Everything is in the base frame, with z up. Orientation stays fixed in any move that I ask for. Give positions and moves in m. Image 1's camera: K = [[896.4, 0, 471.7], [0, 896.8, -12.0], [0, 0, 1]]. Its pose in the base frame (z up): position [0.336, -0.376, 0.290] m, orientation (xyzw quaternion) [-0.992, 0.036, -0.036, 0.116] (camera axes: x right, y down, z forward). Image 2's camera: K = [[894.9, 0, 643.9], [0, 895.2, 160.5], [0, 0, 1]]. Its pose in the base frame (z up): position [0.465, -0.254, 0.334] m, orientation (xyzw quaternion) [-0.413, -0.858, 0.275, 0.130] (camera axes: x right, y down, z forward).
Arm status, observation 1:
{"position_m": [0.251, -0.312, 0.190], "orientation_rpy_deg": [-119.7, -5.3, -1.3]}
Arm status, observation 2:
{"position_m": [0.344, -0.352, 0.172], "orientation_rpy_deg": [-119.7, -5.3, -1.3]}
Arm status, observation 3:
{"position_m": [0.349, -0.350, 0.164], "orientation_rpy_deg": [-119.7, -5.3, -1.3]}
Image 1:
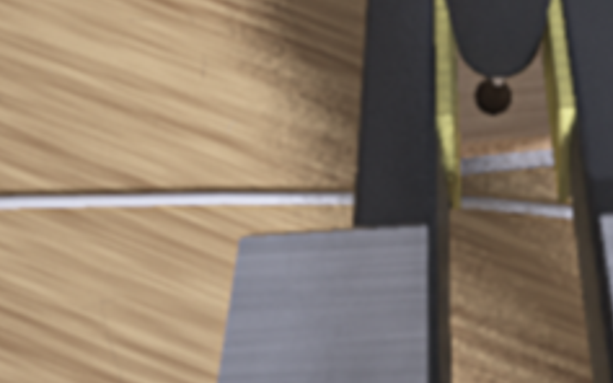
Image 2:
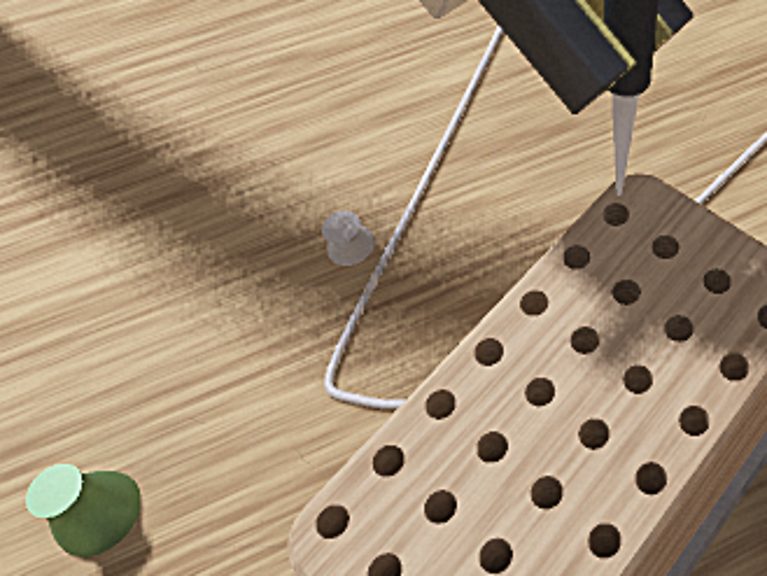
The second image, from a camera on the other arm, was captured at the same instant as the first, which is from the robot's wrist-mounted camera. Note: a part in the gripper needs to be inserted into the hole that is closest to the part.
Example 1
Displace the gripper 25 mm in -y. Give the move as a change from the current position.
[0.000, -0.025, 0.000]
